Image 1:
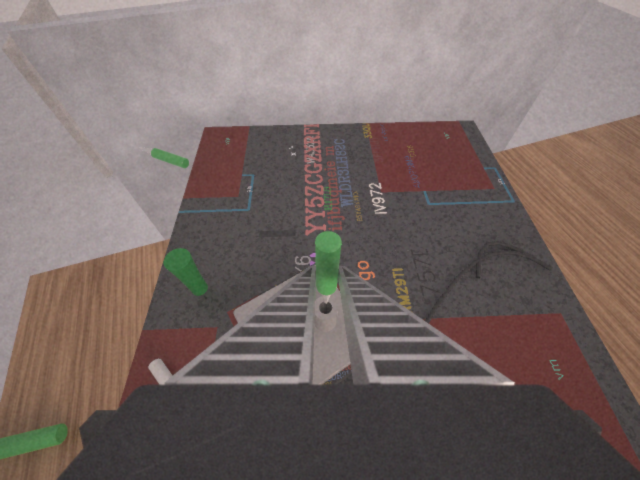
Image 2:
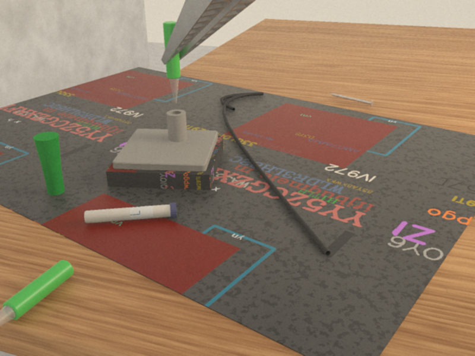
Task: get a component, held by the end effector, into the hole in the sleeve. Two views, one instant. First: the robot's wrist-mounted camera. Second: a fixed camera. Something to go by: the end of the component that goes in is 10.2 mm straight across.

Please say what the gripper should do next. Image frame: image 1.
It's lined up and straight, so push it straight in.
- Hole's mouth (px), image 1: (325, 307)
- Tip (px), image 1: (325, 302)
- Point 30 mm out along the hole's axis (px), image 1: (326, 291)
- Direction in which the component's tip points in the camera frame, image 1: [0.00, 0.57, 0.82]
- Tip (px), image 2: (175, 103)
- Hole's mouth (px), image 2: (176, 112)
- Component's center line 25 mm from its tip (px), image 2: (173, 79)
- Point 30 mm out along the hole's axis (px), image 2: (174, 85)
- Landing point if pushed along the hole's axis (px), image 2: (176, 112)
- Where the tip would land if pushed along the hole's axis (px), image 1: (325, 307)
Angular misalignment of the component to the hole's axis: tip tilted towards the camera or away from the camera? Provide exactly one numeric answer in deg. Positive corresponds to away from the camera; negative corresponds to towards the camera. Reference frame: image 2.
0
